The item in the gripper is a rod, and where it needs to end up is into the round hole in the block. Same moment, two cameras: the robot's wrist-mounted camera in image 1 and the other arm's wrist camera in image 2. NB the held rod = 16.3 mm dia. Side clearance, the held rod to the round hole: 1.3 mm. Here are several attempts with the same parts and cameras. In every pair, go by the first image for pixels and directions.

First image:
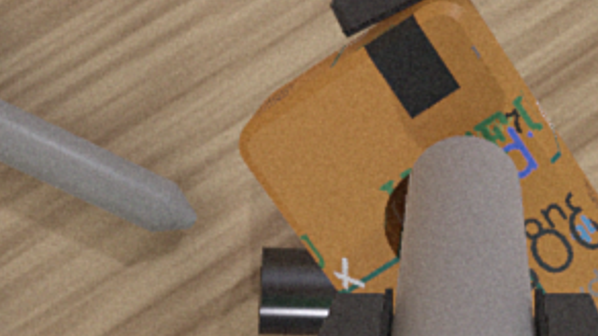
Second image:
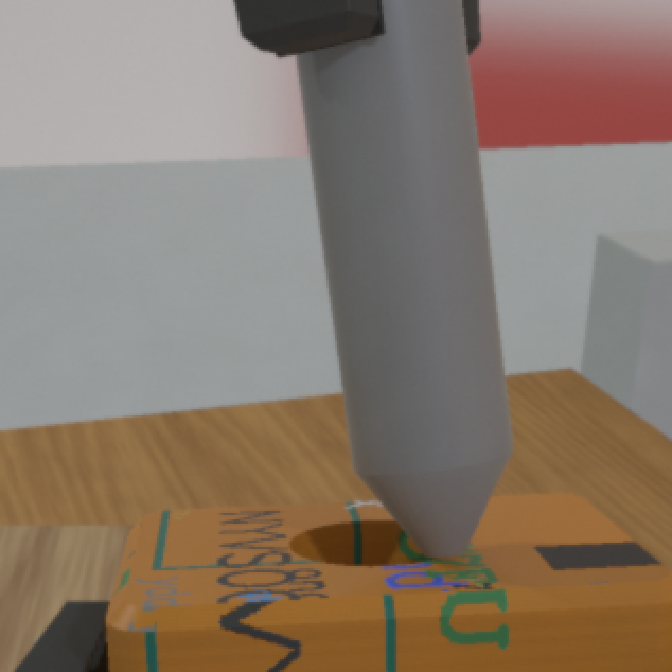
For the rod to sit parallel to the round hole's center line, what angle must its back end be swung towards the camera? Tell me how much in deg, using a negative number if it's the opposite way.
8

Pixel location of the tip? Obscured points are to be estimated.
x=464, y=163

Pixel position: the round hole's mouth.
x=444, y=221

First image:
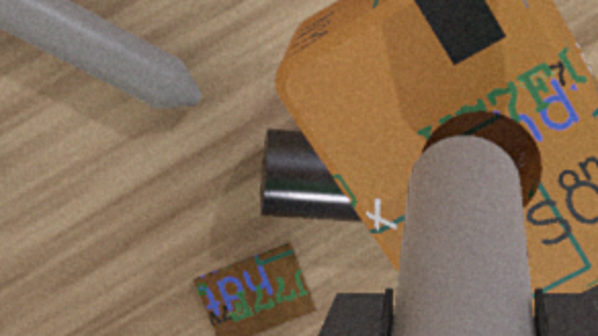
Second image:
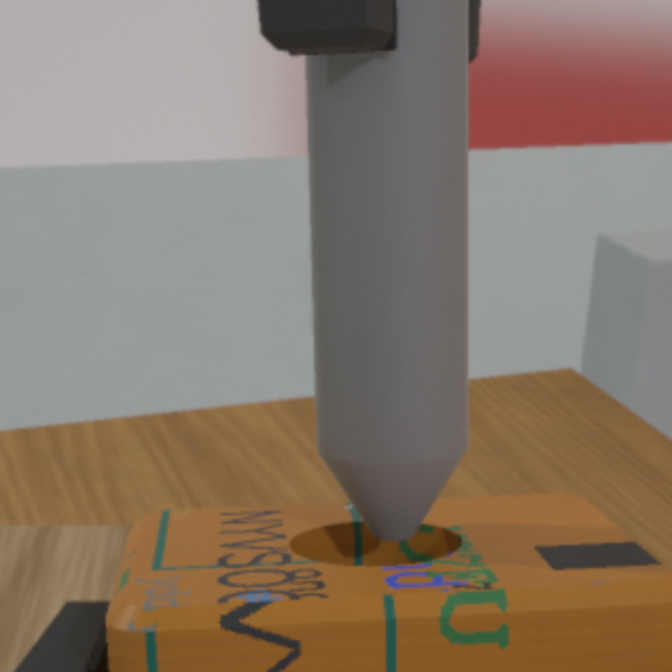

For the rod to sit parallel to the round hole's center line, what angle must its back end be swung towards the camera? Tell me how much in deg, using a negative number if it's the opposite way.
0

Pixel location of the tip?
x=464, y=163

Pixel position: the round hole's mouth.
x=480, y=168

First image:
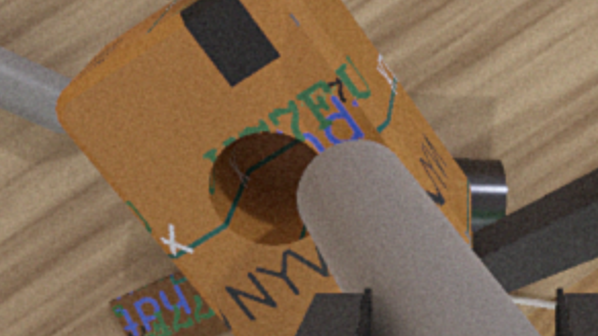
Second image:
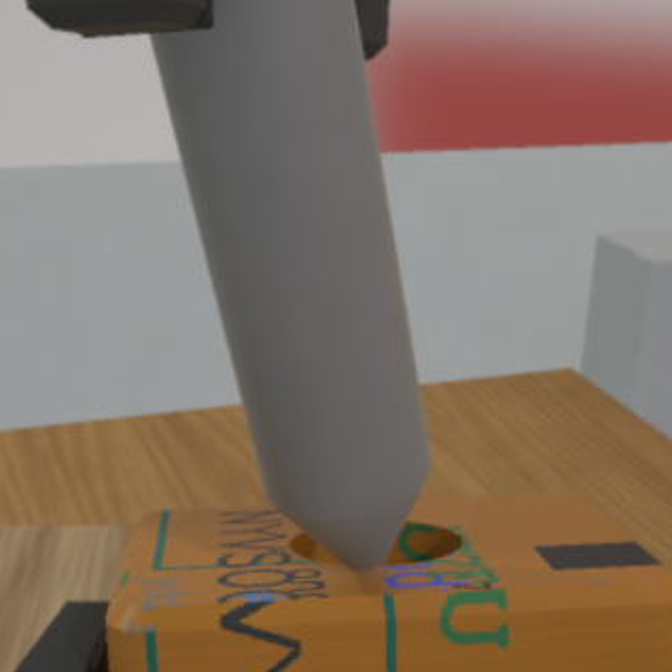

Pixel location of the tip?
x=336, y=168

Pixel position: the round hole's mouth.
x=270, y=189

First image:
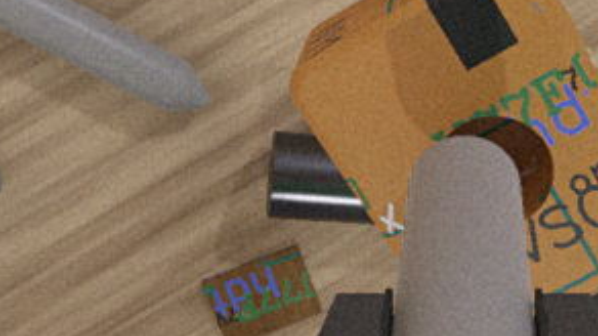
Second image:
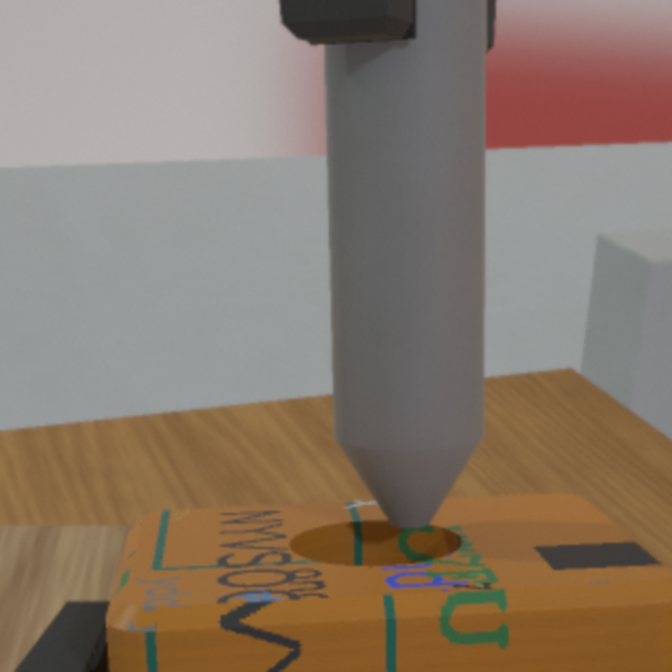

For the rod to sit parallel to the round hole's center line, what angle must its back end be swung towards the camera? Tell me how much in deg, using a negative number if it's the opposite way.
0

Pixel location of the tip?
x=464, y=163

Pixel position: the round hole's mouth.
x=493, y=173

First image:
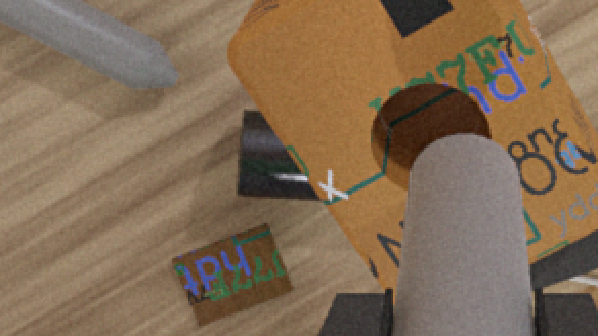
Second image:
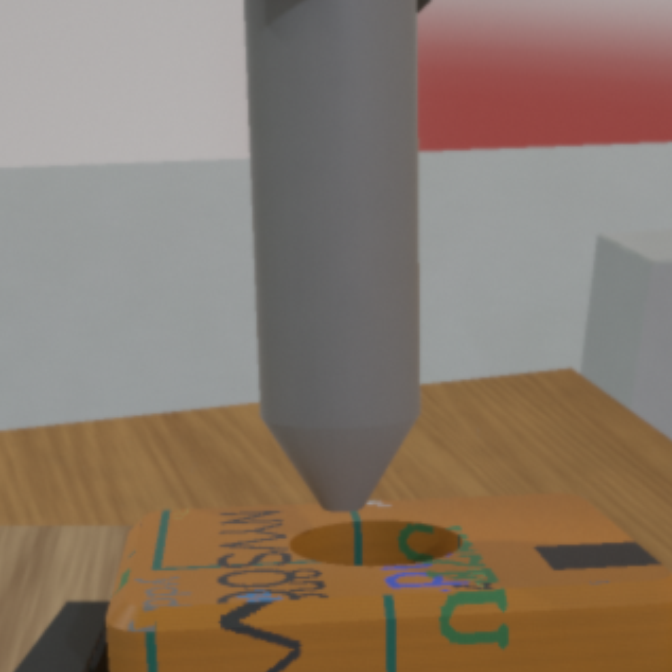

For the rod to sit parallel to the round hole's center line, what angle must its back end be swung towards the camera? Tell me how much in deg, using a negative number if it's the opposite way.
0

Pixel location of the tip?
x=464, y=160

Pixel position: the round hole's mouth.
x=430, y=140
